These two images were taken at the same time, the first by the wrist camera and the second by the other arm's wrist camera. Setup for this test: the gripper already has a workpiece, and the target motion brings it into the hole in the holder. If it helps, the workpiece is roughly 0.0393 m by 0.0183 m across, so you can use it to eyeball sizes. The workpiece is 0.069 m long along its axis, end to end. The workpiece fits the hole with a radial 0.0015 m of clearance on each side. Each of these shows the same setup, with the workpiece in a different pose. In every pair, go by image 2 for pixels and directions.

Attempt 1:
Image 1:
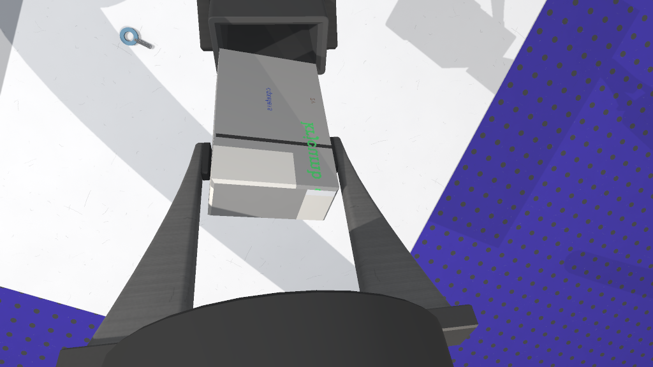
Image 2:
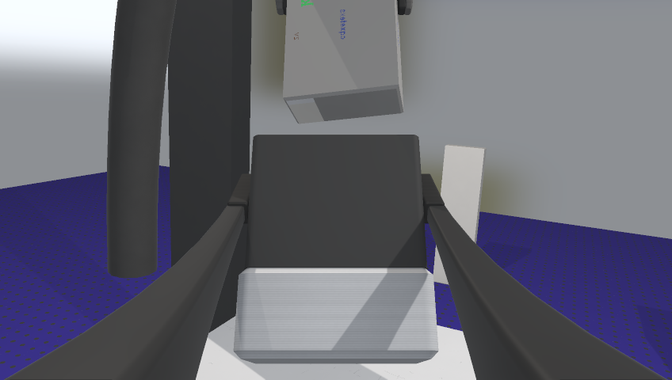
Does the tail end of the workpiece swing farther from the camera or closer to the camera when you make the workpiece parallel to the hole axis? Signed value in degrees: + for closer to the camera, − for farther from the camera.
0.0

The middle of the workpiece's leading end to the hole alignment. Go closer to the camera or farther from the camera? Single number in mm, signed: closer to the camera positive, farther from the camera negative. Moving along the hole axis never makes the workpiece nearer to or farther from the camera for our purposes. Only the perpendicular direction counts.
0.2

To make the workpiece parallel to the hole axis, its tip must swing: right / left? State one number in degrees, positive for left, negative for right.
0.0

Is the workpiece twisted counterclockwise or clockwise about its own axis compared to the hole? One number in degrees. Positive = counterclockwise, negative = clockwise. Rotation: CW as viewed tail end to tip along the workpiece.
-12.0

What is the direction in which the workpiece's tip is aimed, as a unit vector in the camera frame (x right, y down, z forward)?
[0.00, 0.93, -0.36]

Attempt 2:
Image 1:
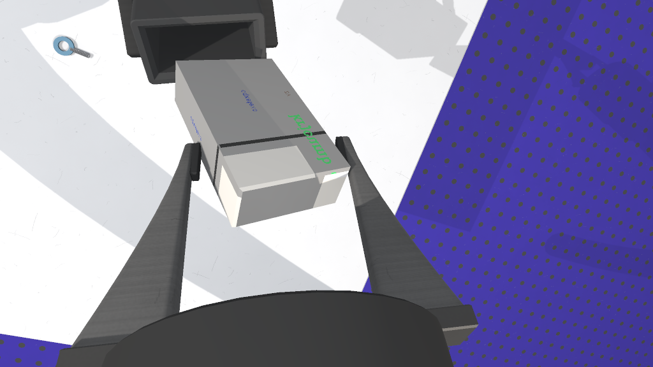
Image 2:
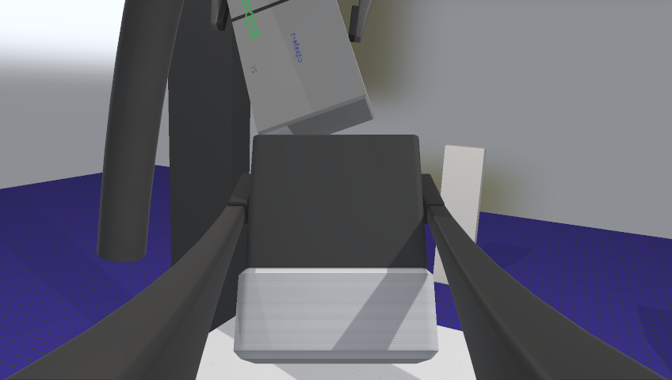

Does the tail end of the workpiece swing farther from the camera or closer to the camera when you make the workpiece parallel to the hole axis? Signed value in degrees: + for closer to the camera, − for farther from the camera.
0.4

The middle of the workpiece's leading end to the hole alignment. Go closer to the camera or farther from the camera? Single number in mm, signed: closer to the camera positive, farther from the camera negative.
5.0

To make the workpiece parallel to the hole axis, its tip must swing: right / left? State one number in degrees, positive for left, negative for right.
14.5

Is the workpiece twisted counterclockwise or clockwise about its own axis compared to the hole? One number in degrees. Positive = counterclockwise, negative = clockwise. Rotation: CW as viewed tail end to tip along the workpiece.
-13.2

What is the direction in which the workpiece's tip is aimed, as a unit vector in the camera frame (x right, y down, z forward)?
[0.25, 0.90, -0.35]

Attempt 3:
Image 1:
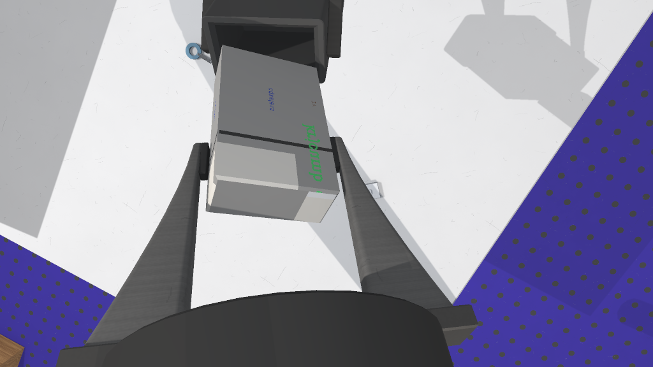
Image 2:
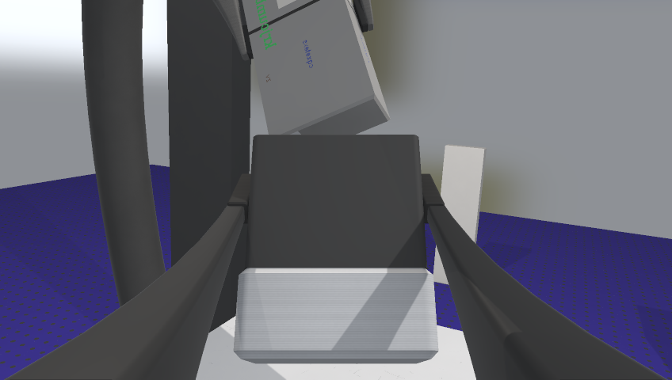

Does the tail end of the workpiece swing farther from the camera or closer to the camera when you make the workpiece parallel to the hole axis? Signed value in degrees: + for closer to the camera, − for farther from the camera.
4.9

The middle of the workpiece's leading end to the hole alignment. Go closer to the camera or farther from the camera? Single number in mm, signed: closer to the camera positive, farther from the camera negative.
3.9

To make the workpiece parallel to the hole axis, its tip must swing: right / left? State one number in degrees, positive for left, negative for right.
12.7

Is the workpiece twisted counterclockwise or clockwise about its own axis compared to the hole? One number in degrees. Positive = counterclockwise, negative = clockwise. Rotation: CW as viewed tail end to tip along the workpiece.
-21.8

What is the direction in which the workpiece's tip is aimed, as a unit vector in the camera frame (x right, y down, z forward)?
[0.22, 0.88, -0.43]

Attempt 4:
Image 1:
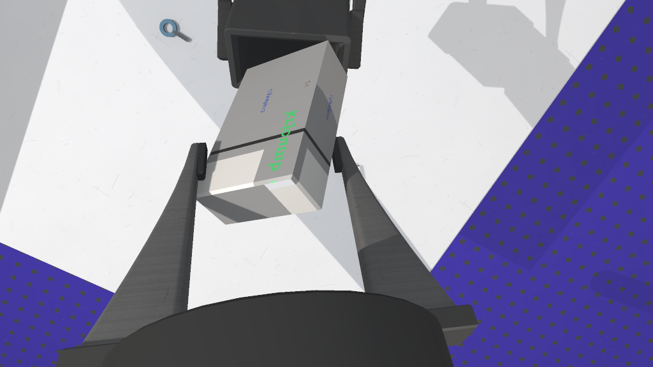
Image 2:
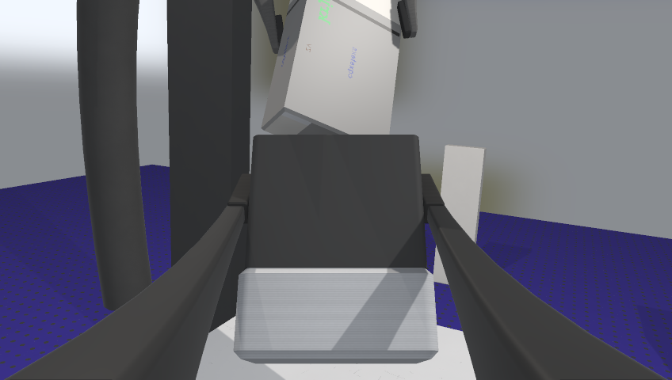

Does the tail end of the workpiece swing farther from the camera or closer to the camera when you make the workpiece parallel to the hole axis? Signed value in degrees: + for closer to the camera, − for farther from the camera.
1.3

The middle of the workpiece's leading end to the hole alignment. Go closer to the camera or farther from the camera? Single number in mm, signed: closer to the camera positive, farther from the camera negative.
-0.2

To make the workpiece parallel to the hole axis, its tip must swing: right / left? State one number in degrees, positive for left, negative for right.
-8.1

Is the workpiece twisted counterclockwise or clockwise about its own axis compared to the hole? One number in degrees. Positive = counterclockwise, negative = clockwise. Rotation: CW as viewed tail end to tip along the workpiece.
30.8

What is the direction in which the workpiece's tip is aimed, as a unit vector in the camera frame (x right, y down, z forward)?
[-0.14, 0.91, -0.38]

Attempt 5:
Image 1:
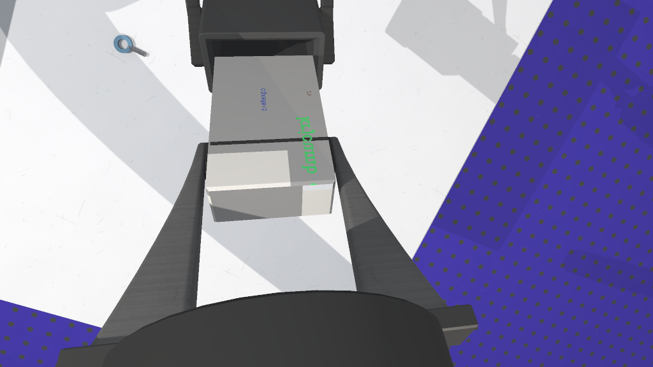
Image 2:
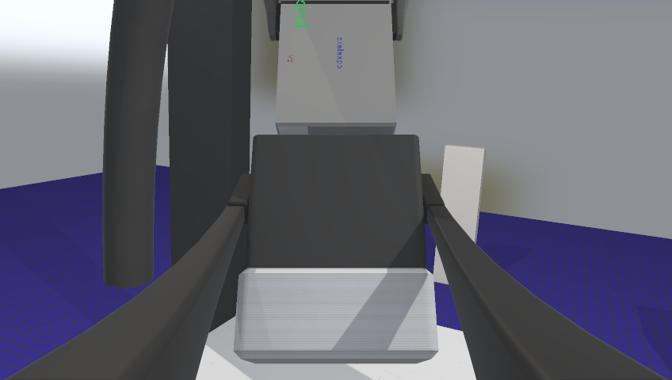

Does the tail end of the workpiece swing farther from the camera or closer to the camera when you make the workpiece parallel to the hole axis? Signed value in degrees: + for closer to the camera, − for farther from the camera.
0.0

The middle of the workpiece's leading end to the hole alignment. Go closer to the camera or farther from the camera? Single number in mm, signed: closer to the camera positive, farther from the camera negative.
0.0

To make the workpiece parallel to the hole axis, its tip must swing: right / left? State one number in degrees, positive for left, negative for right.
0.0

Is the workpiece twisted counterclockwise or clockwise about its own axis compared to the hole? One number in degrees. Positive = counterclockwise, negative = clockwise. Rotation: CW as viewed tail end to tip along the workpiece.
0.0

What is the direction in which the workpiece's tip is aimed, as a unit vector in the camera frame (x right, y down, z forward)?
[0.00, 0.93, -0.36]
